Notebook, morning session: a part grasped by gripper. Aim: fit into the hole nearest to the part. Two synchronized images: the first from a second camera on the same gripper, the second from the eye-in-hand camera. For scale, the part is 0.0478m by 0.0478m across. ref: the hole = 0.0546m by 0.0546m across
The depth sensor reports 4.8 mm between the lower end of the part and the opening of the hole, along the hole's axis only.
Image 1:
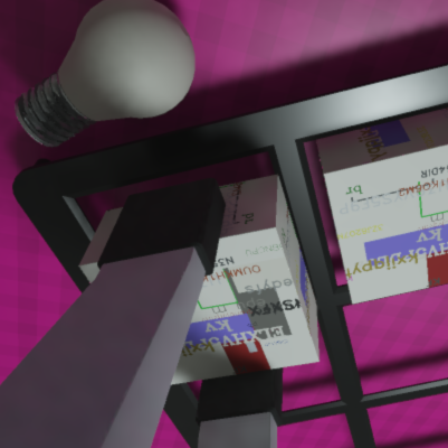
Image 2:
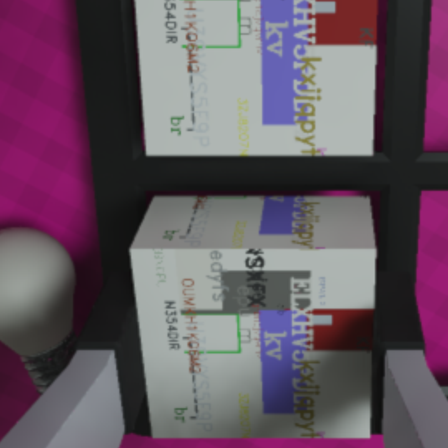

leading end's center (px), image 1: (219, 259)
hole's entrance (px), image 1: (203, 252)
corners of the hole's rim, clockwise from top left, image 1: (72, 200), (268, 152), (310, 295), (152, 329)
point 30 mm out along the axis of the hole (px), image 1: (196, 328)
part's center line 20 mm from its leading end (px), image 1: (210, 309)
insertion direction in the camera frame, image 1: [-0.08, -0.63, 0.77]
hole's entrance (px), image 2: (265, 296)
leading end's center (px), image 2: (265, 287)
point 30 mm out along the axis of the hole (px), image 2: (258, 370)
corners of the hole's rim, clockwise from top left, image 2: (144, 192), (381, 192), (373, 389), (159, 391)
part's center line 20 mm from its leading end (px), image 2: (258, 340)
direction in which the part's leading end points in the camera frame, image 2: [0.00, -0.40, 0.92]
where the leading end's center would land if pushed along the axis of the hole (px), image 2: (266, 277)
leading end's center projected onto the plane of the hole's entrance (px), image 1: (219, 249)

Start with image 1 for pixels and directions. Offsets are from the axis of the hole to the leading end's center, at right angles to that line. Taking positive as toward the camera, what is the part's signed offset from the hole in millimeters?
+2 mm

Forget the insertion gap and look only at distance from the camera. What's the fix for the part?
Move it away from the camera.

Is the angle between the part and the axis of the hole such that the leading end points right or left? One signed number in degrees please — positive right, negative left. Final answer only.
4

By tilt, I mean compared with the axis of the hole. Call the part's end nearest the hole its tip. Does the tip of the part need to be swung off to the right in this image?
No.

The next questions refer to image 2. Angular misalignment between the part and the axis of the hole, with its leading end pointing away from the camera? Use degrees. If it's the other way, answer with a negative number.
-4

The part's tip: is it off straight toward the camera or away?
Toward, by 4°.
